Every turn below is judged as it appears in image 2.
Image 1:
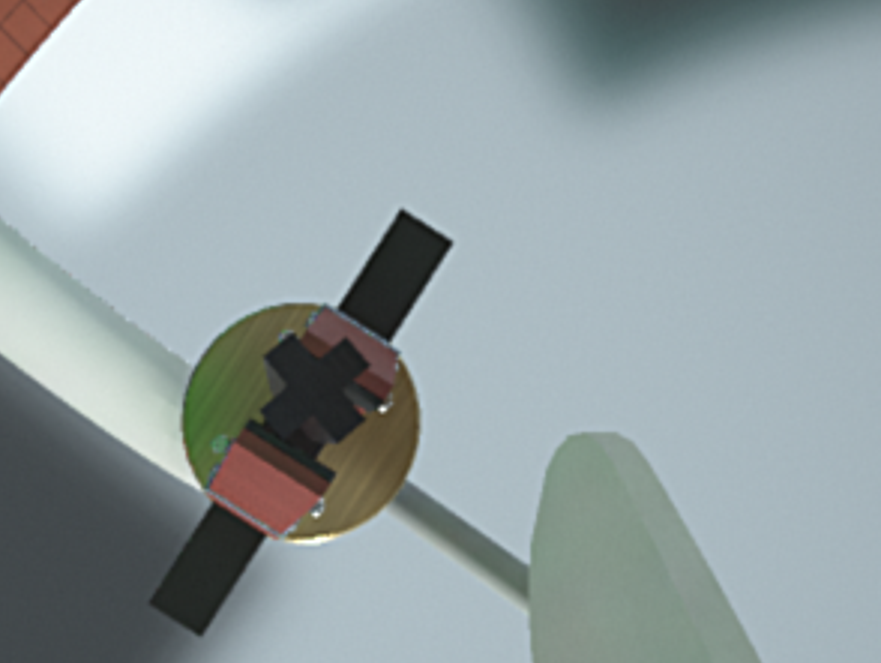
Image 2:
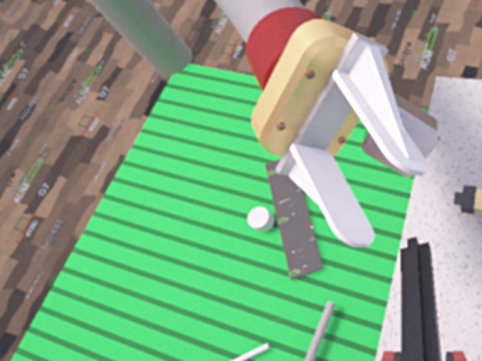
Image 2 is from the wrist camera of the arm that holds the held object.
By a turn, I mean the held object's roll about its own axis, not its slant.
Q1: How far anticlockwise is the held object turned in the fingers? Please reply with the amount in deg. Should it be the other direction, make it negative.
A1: 17
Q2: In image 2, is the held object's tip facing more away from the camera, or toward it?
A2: Away
